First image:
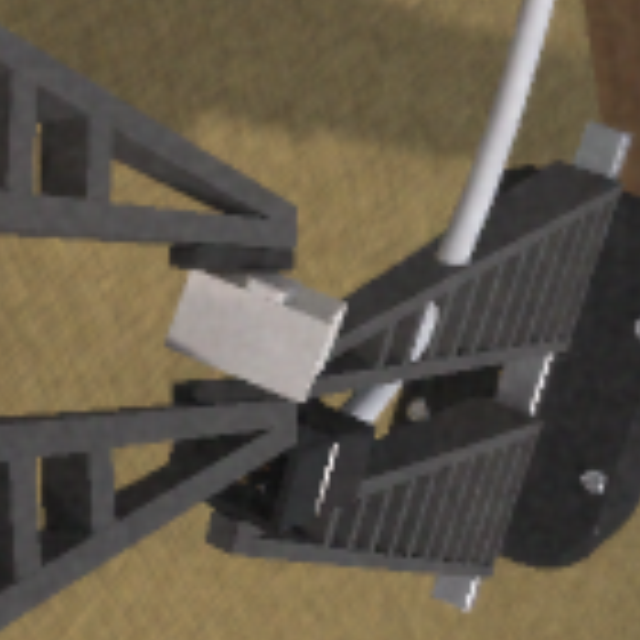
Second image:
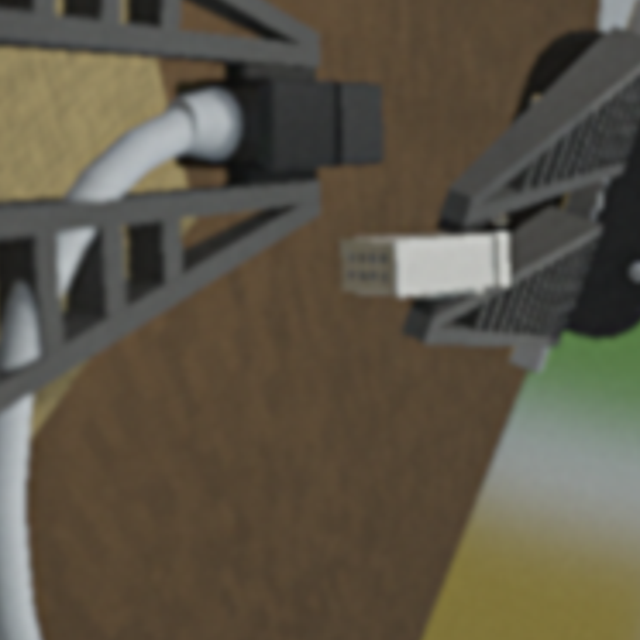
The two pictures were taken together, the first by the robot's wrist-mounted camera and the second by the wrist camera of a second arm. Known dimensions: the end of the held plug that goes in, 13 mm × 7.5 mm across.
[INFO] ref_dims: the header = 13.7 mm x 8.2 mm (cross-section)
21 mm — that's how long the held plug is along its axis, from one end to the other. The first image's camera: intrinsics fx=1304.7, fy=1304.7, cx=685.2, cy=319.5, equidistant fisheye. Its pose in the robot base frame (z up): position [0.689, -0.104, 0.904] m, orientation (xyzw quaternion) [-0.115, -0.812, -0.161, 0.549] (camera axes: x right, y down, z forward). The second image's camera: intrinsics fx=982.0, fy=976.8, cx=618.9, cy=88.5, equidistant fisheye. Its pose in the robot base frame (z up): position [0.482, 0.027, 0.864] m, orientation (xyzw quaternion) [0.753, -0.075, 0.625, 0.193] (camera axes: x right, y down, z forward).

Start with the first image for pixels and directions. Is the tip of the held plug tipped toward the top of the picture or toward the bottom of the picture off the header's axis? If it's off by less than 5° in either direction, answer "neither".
up
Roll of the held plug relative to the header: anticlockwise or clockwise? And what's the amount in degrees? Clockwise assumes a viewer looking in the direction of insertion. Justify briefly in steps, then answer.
Across its tip, its midline runs from (228, 290) to (336, 334)
Matched to the header, that would run from (227, 294) to (337, 331)
So it's rolled about 3° clockwise
Final answer: 3° clockwise
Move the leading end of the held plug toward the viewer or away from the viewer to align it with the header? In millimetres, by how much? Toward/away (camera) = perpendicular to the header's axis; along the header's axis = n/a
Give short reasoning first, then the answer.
The first image: tip at (282, 312), header at (230, 467)
The second image: tip at (367, 266), header at (333, 124)
Let g be the gap along the axis, d the offset away from the first image's camera, and s the offset downward in the first image
s ≈ -15.8 mm
In the first image it looks -10.4 mm out along the axis: 0.51 g + 0.86 d + 0.09 s = -10.4
In the second image it looks 4.4 mm out along the axis: 0.6 g - 0.69 d + 0.42 s = 4.4
Solving: g = 3.8 mm, d = -12.7 mm
Final answer: 12.7 mm away
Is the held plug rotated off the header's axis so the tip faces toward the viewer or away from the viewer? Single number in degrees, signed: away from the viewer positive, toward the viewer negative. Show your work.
If it were straight, the held plug would be seen about 27° from end-on
It's seen about 11° from end-on
Its tail end leans 27 - 11 = 16° toward the viewer, so its tip points away from the viewer
Final answer: 16
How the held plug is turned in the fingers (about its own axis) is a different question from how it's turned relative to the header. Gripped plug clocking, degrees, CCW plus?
-22°
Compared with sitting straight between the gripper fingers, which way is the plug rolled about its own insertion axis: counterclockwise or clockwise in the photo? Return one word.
clockwise
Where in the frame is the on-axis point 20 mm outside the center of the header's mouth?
(137, 496)
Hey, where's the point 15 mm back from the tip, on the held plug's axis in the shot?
(257, 328)
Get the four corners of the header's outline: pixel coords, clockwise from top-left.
(190, 413), (289, 456), (270, 522), (174, 477)
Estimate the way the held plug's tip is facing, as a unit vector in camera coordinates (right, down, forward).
[-0.15, -0.11, 0.98]
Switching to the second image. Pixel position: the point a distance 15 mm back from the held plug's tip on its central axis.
(446, 260)
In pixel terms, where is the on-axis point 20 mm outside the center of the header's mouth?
(410, 123)
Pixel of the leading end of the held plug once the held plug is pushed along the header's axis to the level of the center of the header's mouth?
(352, 270)
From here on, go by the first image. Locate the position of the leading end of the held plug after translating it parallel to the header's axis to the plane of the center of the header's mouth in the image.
(296, 311)
